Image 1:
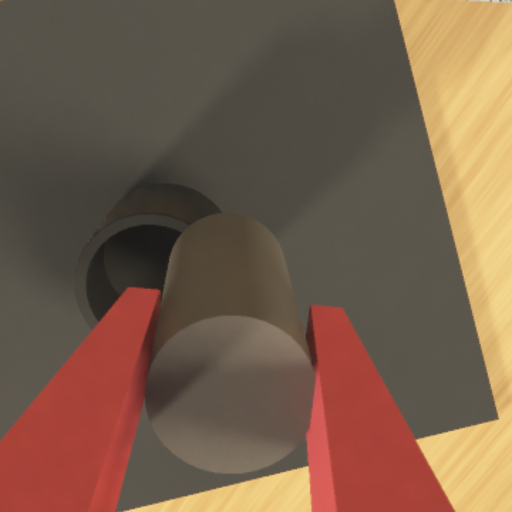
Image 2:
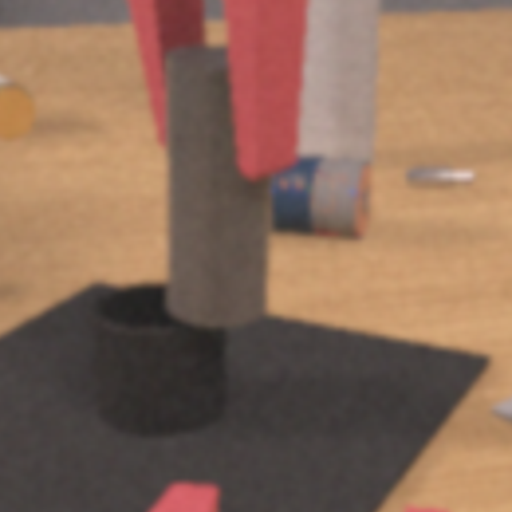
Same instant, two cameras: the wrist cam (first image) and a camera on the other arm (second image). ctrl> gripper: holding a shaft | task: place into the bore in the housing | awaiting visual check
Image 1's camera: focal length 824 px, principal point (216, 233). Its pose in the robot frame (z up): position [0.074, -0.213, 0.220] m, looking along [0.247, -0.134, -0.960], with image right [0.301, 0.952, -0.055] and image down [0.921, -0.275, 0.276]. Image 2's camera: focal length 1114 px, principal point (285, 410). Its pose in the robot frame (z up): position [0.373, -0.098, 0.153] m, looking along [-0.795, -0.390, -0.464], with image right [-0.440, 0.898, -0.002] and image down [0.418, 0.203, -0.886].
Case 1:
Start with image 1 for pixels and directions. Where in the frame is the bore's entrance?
(151, 288)
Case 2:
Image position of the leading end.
(226, 269)
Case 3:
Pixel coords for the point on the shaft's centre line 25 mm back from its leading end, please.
(228, 306)
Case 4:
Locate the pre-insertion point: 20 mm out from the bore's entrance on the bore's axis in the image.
(139, 320)
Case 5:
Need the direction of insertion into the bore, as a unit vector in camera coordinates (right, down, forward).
[0.06, -0.28, 0.96]
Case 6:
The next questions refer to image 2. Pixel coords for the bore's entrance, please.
(156, 304)
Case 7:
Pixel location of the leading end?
(217, 305)
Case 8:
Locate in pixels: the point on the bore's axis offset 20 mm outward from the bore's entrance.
(152, 235)
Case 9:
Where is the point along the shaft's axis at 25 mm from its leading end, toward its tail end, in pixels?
(219, 217)
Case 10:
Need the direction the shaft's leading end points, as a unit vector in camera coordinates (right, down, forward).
[-0.05, 0.87, 0.49]
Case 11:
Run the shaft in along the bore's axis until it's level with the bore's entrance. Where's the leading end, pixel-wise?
(217, 315)
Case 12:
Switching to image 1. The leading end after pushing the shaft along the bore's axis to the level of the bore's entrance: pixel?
(227, 265)
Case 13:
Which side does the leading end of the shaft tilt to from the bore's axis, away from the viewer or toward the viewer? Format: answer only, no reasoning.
Away
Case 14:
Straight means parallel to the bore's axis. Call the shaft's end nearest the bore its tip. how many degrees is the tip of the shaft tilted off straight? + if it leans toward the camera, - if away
-2°
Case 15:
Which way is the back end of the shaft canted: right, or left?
It's canted right.
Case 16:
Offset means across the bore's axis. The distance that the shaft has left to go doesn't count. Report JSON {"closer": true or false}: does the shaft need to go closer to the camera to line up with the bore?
{"closer": false}
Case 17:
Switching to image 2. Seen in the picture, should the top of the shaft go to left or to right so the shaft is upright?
left
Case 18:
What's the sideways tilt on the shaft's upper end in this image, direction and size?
Right, 3°
